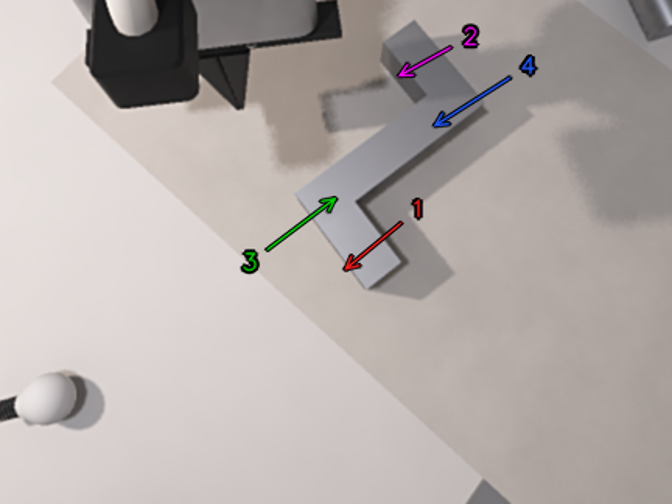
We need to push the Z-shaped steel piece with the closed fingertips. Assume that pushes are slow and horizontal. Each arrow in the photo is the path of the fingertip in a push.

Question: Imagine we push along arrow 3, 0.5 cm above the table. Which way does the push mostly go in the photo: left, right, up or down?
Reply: right

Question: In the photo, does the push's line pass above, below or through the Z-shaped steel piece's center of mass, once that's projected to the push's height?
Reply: Through it

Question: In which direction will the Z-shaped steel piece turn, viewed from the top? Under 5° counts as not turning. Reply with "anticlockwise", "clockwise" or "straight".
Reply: straight
